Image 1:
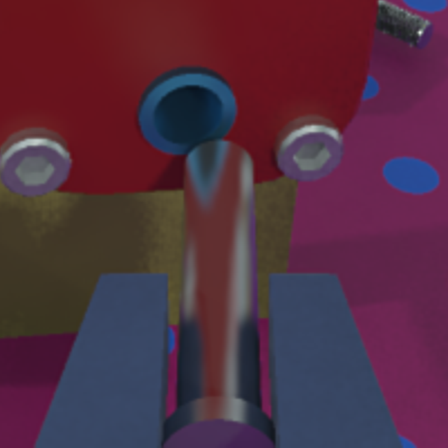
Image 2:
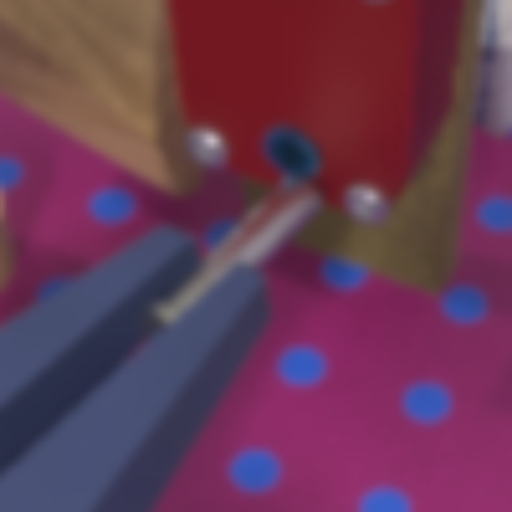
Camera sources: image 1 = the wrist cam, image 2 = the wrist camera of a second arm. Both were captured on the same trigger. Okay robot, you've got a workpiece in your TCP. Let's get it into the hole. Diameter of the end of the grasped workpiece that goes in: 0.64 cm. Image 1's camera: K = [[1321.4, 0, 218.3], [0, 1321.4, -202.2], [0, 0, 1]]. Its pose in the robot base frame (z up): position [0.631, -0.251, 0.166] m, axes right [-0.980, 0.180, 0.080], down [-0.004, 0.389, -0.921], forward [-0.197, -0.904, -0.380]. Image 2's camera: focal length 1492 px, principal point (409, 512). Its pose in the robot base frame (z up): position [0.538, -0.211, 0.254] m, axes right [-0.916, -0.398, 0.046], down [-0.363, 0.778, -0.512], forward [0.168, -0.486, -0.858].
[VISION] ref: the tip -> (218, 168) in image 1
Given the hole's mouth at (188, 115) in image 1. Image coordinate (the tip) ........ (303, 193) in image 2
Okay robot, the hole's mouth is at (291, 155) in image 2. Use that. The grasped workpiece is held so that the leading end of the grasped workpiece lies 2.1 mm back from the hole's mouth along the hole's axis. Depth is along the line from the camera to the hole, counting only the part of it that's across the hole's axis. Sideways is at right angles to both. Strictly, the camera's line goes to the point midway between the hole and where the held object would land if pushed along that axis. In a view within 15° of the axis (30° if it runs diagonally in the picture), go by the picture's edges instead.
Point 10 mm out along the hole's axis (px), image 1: (206, 185)
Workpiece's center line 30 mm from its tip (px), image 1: (218, 428)
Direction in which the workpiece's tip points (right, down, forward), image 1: [0.00, -0.37, 0.93]
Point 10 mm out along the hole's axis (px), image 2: (260, 201)
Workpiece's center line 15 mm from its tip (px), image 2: (241, 255)
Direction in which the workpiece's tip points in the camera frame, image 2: [0.56, -0.69, 0.46]
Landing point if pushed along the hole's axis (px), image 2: (309, 184)
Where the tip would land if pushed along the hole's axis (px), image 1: (214, 154)
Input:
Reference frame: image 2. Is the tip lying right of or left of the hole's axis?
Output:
Right
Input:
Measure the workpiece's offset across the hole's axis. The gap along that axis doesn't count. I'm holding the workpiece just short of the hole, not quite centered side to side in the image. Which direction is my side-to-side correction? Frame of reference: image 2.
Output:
Leftward.
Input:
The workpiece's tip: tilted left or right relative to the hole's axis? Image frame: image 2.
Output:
Right
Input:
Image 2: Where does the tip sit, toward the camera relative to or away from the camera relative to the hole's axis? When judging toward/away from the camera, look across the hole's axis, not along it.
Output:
Away
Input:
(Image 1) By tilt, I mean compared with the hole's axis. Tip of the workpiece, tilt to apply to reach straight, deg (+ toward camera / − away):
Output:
4°
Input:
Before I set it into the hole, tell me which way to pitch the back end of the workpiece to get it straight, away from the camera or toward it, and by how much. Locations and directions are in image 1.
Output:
Away from the camera by 4°
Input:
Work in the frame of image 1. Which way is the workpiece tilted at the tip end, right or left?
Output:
Right
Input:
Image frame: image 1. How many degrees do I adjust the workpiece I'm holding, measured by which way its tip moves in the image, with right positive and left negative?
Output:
-10°
